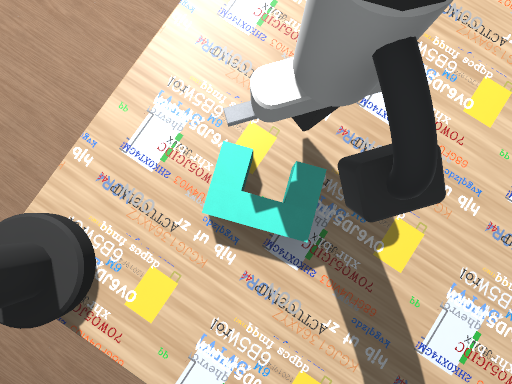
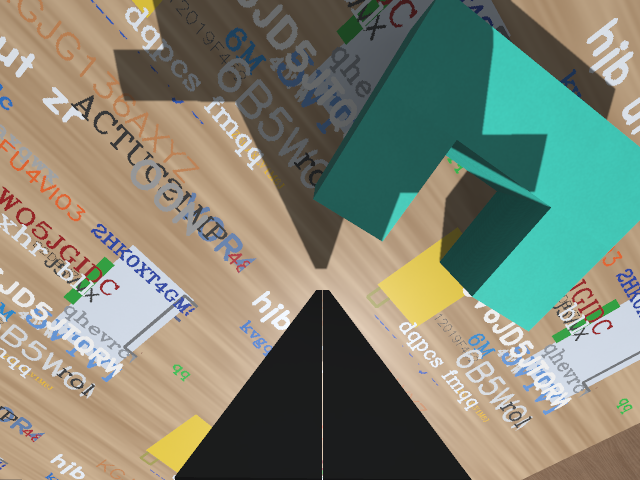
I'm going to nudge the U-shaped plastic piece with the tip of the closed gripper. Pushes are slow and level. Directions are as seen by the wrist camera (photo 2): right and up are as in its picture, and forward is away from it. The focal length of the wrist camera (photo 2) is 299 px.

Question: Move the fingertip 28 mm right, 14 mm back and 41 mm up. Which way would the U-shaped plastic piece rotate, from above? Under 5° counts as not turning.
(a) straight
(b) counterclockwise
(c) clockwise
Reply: c
